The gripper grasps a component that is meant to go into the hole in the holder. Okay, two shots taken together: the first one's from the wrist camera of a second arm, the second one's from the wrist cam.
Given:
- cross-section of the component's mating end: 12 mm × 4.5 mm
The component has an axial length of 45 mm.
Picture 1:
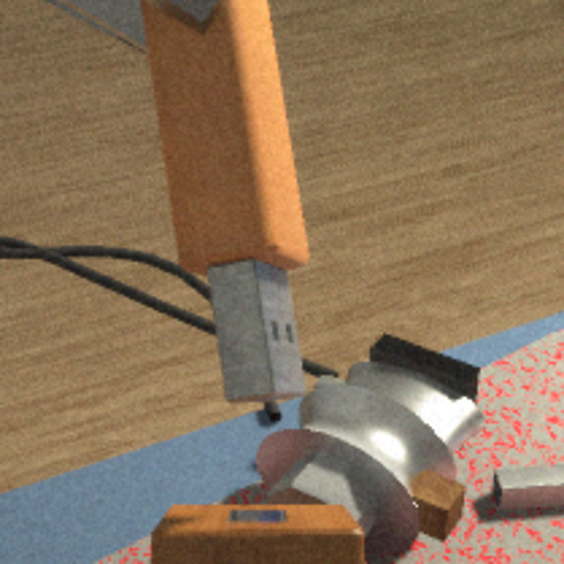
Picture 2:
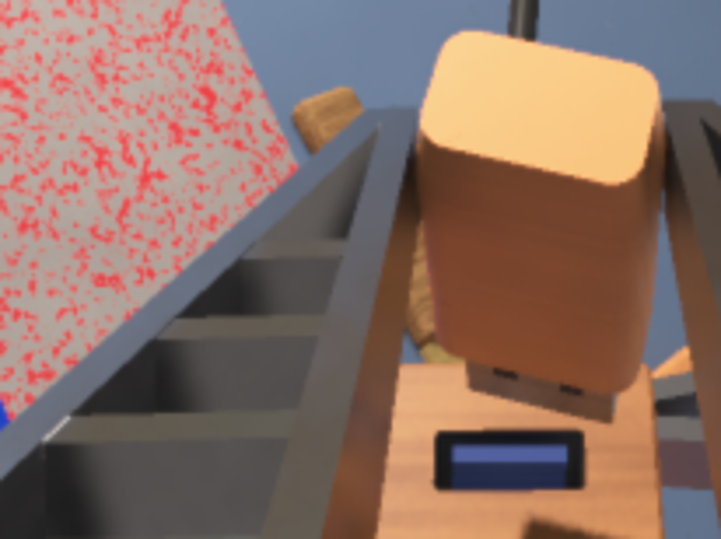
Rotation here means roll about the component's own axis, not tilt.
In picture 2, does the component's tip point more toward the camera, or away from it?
away

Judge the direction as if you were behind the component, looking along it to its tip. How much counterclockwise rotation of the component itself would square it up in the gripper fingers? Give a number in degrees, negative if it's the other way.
15
